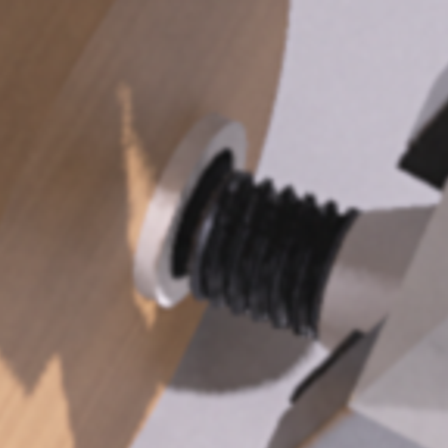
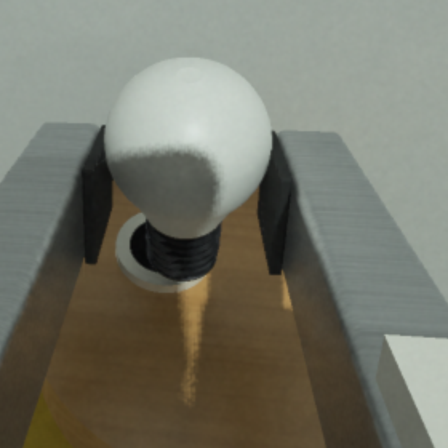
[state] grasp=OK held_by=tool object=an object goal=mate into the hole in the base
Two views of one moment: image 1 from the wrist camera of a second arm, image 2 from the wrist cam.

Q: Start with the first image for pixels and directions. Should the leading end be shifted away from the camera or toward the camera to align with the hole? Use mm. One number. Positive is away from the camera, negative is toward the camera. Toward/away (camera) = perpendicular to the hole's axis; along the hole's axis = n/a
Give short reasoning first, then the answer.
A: The first image: leading end at [215, 234], hole at [202, 214]
The second image: leading end at [182, 253], hole at [164, 244]
Let g be the gap along the axis, d the offset away from the first image's camera, and s the offset downward in the first image
s ≈ 1.6 mm
In the first image it looks 2.3 mm out along the axis: 0.96 g + 0.28 d = 2.3
In the second image it looks -1.5 mm out along the axis: 0.63 g + 0.71 d + 0.33 s = -1.5
Solving: g = 4.4 mm, d = -6.7 mm
Final answer: 6.7
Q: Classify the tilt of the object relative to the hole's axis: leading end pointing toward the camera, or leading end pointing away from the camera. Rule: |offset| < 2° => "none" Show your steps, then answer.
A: If it were straight, the object would be seen about 74° from end-on
It's seen about 73° from end-on
Its back end leans 74 - 73 = 1° toward the camera, so its leading end points away from the camera
Final answer: none
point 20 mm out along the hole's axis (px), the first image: [350, 276]
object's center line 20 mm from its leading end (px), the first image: [370, 286]
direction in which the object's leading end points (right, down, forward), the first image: [-0.92, -0.31, 0.24]
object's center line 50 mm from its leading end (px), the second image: [189, 85]
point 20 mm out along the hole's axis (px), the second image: [169, 188]
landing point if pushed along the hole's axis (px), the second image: [180, 264]
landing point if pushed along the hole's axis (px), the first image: [183, 220]
